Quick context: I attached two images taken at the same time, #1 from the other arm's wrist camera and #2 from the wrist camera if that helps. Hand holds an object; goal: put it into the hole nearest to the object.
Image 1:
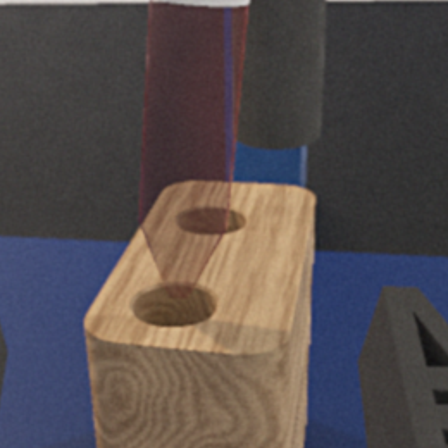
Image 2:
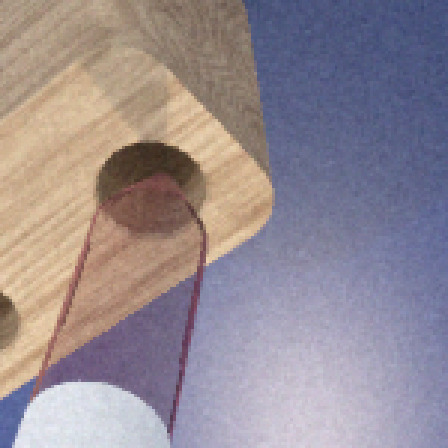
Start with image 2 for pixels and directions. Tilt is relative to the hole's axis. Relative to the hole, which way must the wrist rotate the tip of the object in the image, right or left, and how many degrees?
Left, 7 degrees
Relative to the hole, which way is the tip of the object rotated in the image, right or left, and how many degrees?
Right, 7 degrees
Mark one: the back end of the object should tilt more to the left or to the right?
right
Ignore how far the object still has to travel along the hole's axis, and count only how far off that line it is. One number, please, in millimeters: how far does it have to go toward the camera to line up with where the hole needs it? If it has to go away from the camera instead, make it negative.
-4.2 mm
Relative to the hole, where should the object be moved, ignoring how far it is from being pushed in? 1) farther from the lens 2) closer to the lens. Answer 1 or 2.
1
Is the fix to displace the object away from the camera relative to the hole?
Yes
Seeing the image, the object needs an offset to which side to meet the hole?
The left
